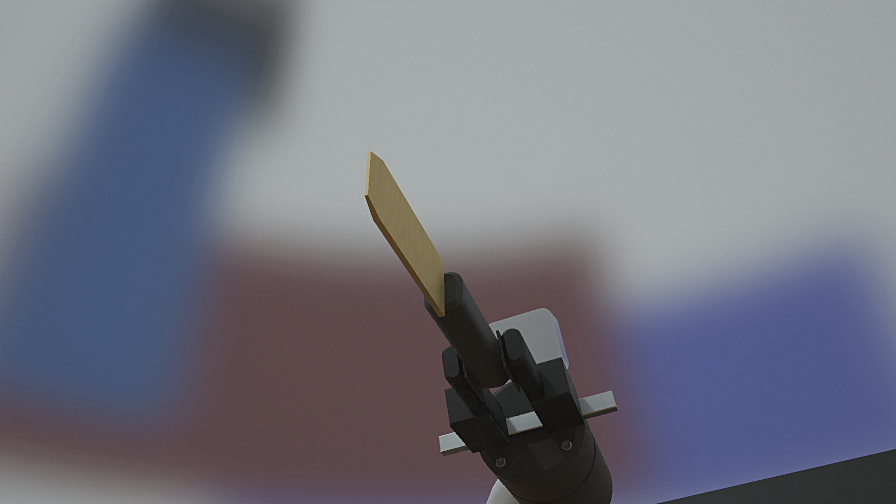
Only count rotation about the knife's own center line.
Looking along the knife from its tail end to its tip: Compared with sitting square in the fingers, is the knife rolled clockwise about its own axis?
No

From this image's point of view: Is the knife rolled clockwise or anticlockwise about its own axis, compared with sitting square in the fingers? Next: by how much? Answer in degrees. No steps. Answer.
7.8° clockwise
